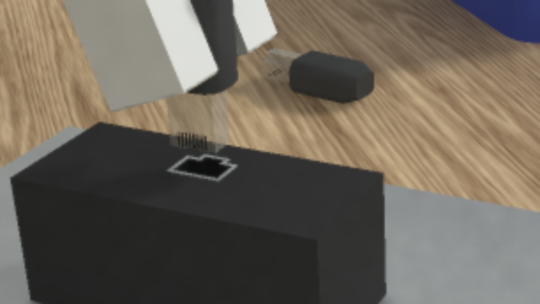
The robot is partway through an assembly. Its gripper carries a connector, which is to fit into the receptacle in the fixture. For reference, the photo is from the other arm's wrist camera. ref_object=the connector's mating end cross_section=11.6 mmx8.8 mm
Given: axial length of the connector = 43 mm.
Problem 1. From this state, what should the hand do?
It's lined up and straight, so guide it straight in.
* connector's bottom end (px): (200, 144)
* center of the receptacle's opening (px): (202, 168)
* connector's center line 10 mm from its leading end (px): (197, 103)
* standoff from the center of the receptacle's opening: 6 mm
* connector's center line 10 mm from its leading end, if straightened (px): (196, 104)
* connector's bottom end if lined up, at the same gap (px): (200, 144)
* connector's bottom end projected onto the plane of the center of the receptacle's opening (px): (202, 168)
